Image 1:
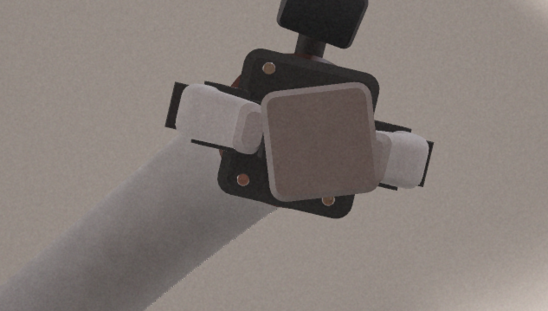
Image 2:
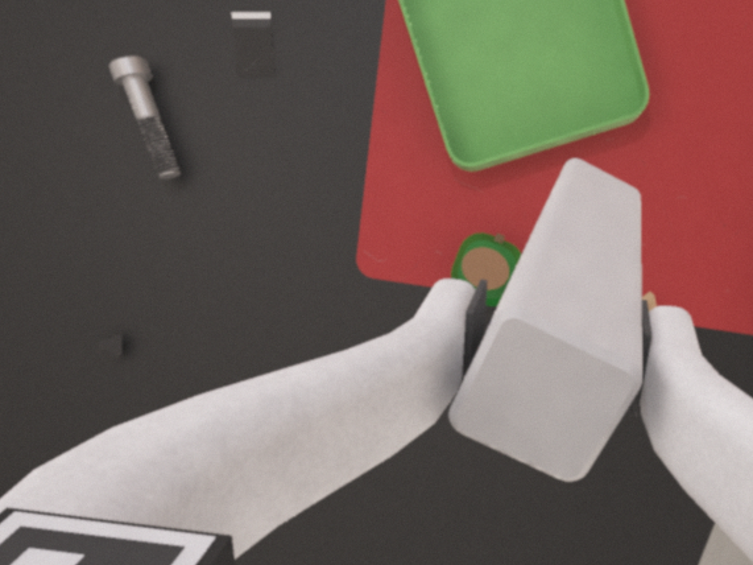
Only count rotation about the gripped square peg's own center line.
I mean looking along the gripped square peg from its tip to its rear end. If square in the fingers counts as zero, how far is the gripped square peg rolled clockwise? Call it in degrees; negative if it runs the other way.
-20
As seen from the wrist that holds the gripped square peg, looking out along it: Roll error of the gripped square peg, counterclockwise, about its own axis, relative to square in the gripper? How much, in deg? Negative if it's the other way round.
-20
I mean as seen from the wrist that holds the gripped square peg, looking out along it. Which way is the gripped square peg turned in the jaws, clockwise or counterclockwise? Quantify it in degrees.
20 degrees clockwise
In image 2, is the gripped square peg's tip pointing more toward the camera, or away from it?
Away
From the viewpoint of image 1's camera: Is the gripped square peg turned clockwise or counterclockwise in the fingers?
Counterclockwise
